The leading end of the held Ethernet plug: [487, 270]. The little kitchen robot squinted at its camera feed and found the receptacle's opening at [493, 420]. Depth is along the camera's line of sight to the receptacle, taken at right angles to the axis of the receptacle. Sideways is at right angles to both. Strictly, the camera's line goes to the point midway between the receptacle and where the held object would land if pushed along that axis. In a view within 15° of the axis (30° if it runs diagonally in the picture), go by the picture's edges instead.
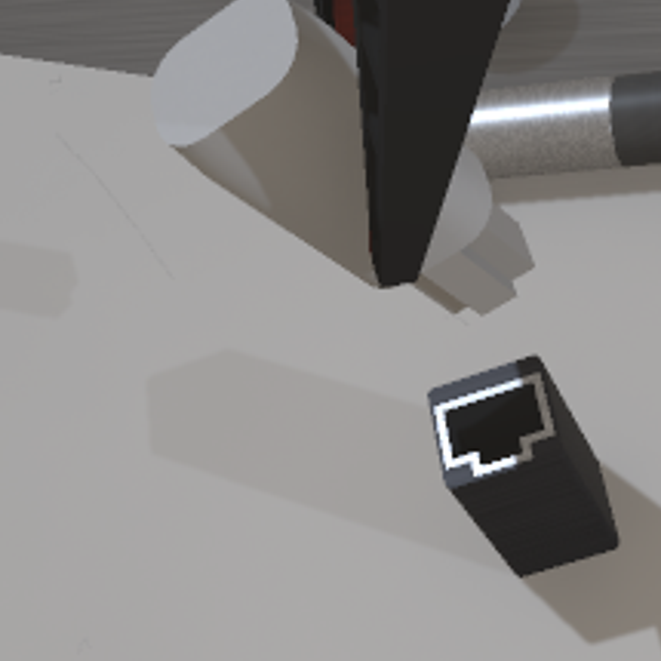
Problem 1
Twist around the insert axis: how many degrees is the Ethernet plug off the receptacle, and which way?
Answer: 4°, counterclockwise

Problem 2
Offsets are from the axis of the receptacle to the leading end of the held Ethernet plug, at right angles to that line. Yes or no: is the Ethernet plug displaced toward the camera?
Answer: No

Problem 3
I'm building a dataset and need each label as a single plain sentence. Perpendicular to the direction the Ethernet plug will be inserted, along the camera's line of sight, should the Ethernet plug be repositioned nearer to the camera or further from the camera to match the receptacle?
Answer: It should be repositioned nearer to the camera.

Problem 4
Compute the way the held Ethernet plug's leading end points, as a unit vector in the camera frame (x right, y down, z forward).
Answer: [0.54, 0.35, 0.76]

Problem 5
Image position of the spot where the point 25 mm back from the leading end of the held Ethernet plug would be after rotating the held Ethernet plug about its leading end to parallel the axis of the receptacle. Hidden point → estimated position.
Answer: [416, 145]

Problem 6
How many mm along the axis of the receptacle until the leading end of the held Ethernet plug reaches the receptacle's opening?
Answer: 15.9 mm

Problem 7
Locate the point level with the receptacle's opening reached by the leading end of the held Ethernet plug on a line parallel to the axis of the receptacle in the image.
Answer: [524, 335]

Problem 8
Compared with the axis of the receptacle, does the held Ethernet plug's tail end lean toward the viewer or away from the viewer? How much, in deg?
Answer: Toward, 1°

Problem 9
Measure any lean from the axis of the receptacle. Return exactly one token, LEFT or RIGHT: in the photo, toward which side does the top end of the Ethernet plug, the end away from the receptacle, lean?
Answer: LEFT

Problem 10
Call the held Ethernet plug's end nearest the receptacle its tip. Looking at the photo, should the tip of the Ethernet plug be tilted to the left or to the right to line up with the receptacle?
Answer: To the left.

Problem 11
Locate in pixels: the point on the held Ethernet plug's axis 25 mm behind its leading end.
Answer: [372, 181]

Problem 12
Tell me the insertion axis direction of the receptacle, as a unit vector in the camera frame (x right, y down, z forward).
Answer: [0.36, 0.50, 0.79]
